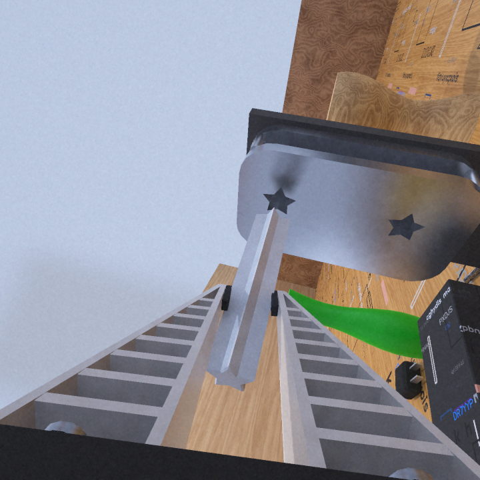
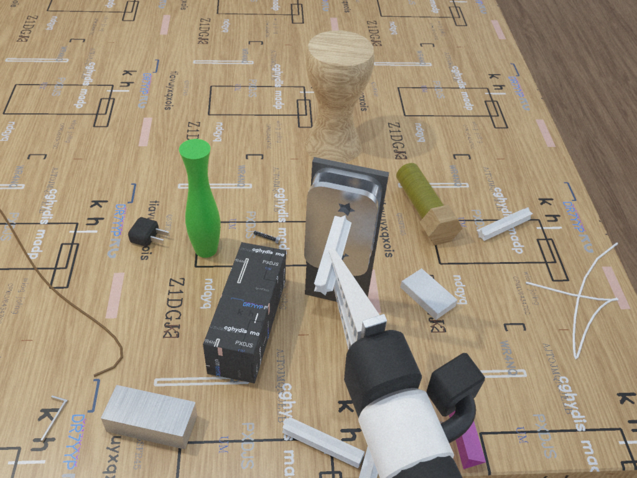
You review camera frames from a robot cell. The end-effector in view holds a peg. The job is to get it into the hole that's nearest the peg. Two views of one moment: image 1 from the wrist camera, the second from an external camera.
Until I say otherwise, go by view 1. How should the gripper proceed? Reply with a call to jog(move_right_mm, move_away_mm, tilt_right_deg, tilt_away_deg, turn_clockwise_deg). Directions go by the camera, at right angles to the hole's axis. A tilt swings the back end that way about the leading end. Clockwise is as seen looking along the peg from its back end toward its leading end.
jog(0.0, 0.2, -1, 1, 2)
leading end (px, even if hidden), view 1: (272, 220)
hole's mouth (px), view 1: (278, 201)
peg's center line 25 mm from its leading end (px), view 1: (262, 259)
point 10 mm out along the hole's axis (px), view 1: (274, 214)
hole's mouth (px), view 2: (345, 209)
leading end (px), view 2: (342, 220)
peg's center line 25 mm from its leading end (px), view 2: (336, 242)
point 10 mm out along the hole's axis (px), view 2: (343, 217)
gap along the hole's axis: 14 mm
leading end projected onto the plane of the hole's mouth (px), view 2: (346, 209)
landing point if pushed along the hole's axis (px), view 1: (278, 201)
